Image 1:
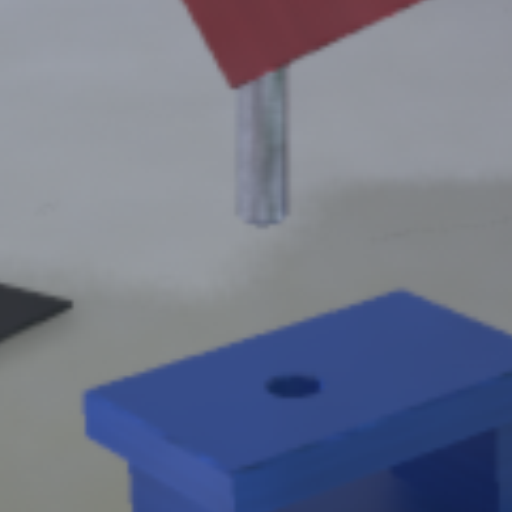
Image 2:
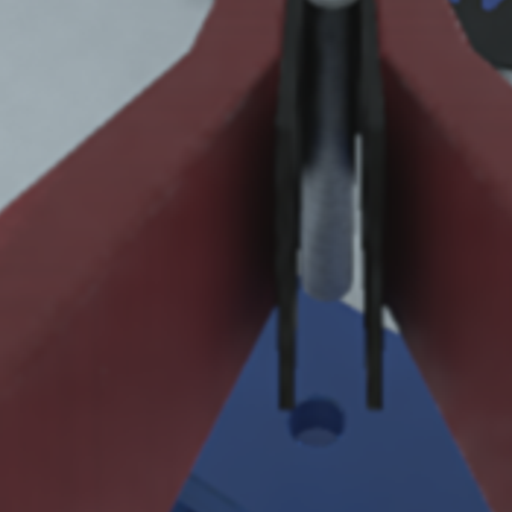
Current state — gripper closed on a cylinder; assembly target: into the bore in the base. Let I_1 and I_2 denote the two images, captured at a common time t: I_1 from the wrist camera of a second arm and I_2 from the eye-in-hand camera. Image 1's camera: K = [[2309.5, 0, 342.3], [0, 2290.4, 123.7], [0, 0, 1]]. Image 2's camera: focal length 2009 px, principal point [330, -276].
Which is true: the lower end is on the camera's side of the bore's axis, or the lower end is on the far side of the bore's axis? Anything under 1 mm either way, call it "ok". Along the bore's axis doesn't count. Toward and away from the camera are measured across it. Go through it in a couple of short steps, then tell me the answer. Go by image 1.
Image 1: lower end at [262, 218], bore at [295, 385]
Image 2: lower end at [327, 283], bore at [316, 420]
Let g be the gap along the axis, d the offset away from image 1's camera, and s the offset to the right in image 1
s ≈ -2.1 mm
In image 1 it looks 14.4 mm out along the axis: 0.92 g + 0.4 d = 14.4
In image 2 it looks 1.0 mm across the axis (right is positive): 0.95 d + 0.31 s = 1.0
Solving: g = 14.9 mm, d = 1.7 mm
Answer: Far side

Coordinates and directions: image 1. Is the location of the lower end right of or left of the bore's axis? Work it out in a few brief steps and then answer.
Lower end at [262, 218], bore at [295, 385]
Gap along the axis ≈ 14.9 mm
Pushed straight in, it lands at [270, 378]
Its miss has a component of 24.1 px left
Scale that way ≈ 11.52 px/mm
Offset = 24.1 / 11.52 = 2.1 mm
Answer: Left

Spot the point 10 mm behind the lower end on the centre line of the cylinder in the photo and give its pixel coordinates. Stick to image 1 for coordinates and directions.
[263, 107]

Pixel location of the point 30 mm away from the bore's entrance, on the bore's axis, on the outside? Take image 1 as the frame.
[279, 53]

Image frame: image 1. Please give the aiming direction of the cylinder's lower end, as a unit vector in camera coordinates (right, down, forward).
[-0.01, 0.95, 0.30]

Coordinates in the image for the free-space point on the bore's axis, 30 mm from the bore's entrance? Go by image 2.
[315, 181]

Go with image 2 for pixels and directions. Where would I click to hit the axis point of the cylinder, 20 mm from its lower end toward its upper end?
[330, 123]

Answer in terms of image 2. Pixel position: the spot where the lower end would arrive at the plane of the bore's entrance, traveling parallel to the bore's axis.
[327, 395]

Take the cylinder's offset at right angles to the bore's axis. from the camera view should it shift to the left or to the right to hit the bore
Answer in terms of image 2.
to the left

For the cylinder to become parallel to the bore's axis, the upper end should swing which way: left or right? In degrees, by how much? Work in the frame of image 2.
0 deg
